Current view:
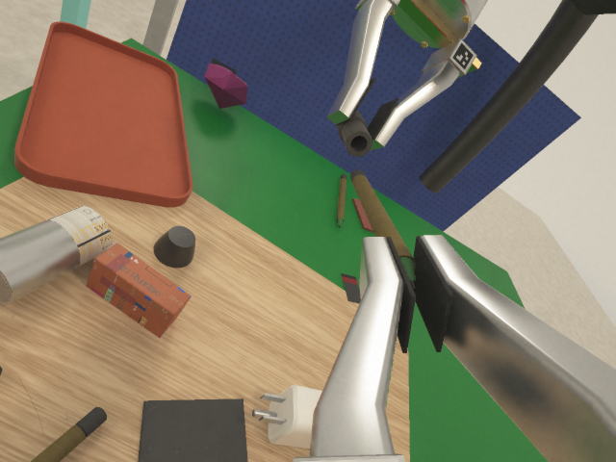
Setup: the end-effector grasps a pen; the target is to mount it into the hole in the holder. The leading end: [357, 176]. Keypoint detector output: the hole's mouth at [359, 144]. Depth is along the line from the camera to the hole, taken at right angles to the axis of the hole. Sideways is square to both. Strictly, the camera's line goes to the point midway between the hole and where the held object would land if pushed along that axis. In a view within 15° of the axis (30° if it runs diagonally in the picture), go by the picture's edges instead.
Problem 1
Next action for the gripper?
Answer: Tilt the pen's back end 3° left and 6° away from the camera, pivoting on its leading end. Move the pen 8 mm right and 18 mm toward the camera. Then guide it straight in.
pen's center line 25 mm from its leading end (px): [363, 188]
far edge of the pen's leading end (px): [359, 181]
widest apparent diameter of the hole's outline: 17 px
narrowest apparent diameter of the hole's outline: 16 px
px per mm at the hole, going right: 1.7
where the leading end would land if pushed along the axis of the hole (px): [357, 175]
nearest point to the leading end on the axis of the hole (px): [359, 144]
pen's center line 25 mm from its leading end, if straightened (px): [363, 193]
